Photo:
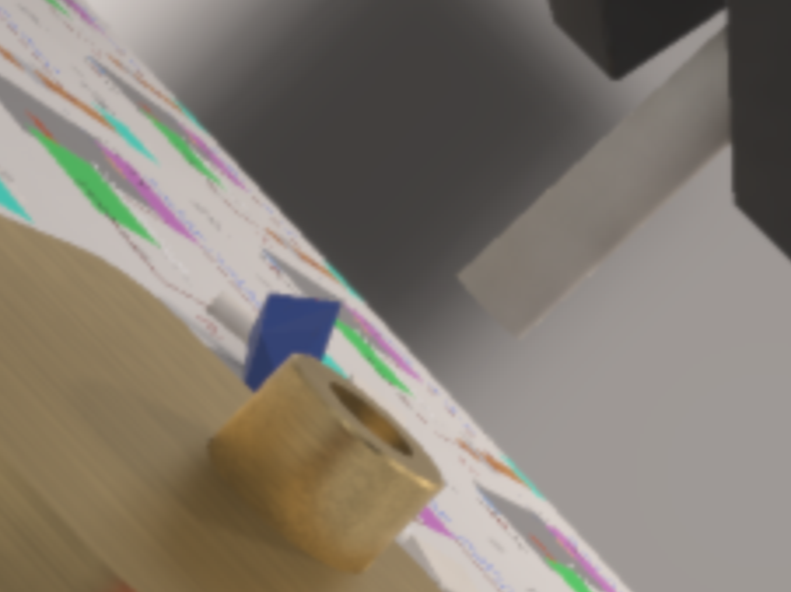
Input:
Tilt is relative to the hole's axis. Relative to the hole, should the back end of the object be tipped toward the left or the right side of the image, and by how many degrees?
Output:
Toward the left side, 3 degrees
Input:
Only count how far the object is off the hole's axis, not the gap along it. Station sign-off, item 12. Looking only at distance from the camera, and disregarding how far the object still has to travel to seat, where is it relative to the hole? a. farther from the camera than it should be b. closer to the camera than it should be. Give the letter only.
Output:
b
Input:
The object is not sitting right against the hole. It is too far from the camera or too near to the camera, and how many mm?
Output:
Too near to the camera, by 6.9 mm.
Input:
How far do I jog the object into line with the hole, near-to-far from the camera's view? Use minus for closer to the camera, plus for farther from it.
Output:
+6.9 mm
